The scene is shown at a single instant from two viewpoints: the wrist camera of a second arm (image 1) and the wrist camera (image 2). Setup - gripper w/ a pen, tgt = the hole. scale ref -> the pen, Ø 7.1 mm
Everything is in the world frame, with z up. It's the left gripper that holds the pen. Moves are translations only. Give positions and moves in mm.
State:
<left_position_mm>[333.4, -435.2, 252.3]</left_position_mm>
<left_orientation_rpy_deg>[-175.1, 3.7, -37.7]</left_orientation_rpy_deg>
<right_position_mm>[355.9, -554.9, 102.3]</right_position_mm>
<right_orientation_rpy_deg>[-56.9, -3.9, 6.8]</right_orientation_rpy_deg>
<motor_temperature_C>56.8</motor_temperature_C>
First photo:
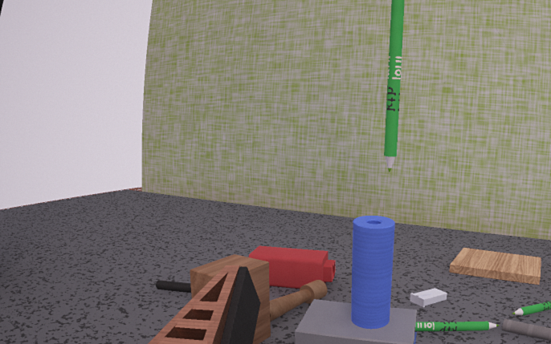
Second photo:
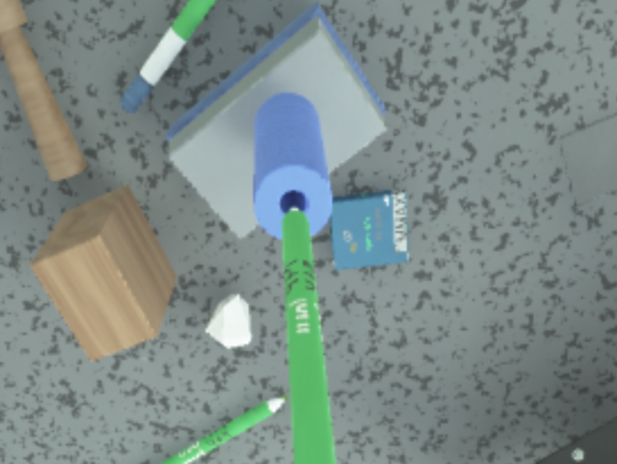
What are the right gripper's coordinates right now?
[355.9, -554.9, 102.3]

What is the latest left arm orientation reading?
[-175.1, 3.7, -37.7]

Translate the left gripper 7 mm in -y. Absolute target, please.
[333.4, -442.2, 252.3]
